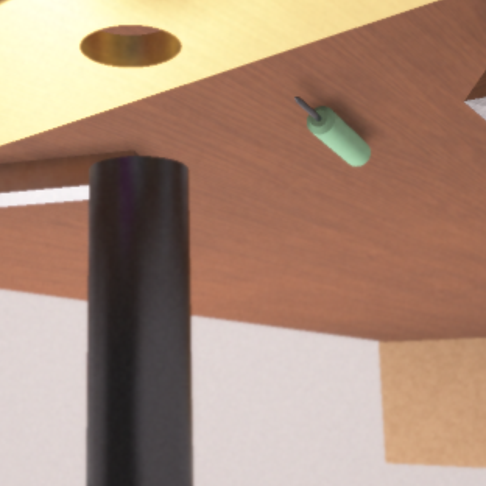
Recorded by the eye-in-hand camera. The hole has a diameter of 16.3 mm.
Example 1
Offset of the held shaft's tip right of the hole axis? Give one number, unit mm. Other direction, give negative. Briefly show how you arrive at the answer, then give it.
Leading end at [138, 171], hole at [130, 47]
Gap along the axis ≈ 20.1 mm
Pushed straight in, it lands at [138, 49]
Its miss has a component of 7.8 px right
Scale that way ≈ 6.27 px/mm
Offset = 7.8 / 6.27 = 1.2 mm
Final answer: 1.2

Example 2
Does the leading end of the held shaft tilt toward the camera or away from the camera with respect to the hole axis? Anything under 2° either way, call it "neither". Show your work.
If it were straight, the held shaft would be seen about 74° from end-on
It's seen about 73° from end-on
Its tail end leans 74 - 73 = 1° toward the camera, so its leading end points away from the camera
Final answer: neither

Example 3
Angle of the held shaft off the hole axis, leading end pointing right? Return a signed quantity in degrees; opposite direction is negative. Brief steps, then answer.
Leading end at [138, 171]
30 mm back along its center line: [139, 366]
If it were straight, that would be at [139, 366]
The difference has a component of 0.1 px right
At about 6.77 px/mm, that's 0.1 / 6.77 = 0.0 mm
Its tail end leans asin(0.0 / 30) = 0° that way
Final answer: 0

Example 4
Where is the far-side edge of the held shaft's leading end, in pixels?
[138, 184]

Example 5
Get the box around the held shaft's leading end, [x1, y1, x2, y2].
[89, 155, 188, 184]

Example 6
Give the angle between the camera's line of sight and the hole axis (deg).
66°

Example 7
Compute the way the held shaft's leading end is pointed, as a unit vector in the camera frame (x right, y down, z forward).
[0.00, -0.98, 0.21]

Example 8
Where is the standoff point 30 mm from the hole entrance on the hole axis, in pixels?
[130, 232]
